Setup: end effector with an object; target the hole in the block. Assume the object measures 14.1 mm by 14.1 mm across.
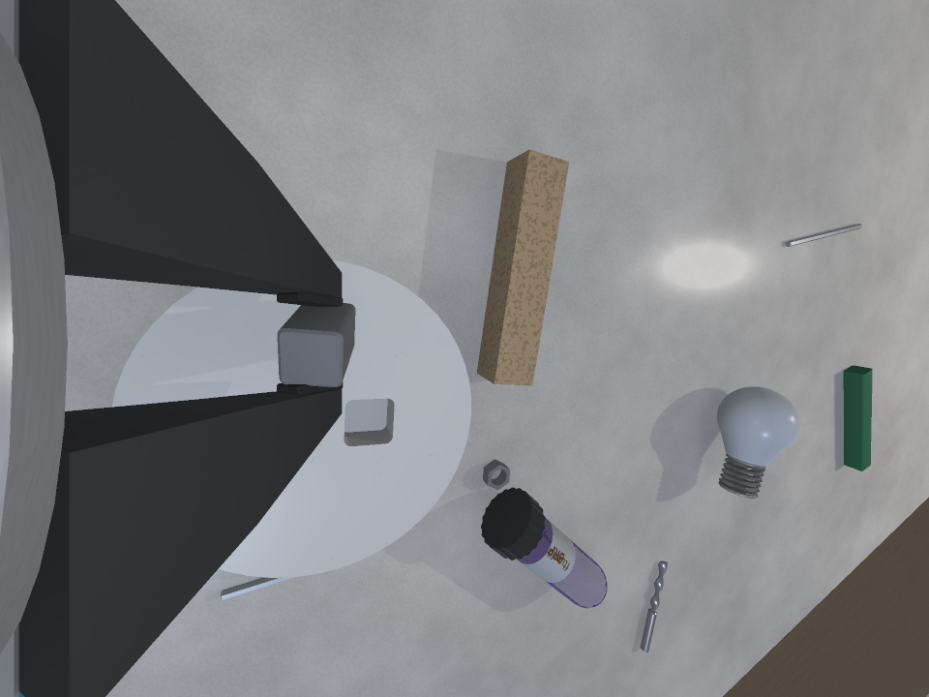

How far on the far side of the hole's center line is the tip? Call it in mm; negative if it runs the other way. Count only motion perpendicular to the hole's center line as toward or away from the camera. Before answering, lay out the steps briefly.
Tip at (329, 324), hole at (369, 422)
Gap along the axis ≈ 4.2 mm
Pushed straight in, it lands at (329, 323)
Its miss has a component of 107.0 px towards the camera
Scale that way ≈ 3.15 px/mm
Offset = 107.0 / 3.15 = 34.0 mm
Answer: -34.0

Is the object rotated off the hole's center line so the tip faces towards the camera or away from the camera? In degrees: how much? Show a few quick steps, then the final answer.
Tip at (329, 324)
20 mm back along its center line: (313, 353)
If it were straight, that would be at (333, 336)
The difference has a component of 11.0 px away from the camera
At about 4.2 px/mm, that's 11.0 / 4.2 = 2.6 mm
Its rear end leans asin(2.6 / 20) = 7° that way, so its tip points towards the camera
Answer: towards, 7 degrees

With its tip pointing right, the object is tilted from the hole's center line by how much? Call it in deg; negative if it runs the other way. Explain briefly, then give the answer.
Tip at (329, 324)
20 mm back along its center line: (313, 353)
If it were straight, that would be at (333, 336)
The difference has a component of 24.4 px left
At about 4.47 px/mm, that's 24.4 / 4.47 = 5.5 mm
Its rear end leans asin(5.5 / 20) = 16° that way, so its tip points right
Answer: 16

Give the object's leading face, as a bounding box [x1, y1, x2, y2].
[305, 301, 353, 347]

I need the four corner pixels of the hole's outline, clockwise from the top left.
(345, 400), (394, 398), (392, 443), (343, 447)

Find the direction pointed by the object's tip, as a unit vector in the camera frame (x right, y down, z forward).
[-0.13, -0.38, 0.92]
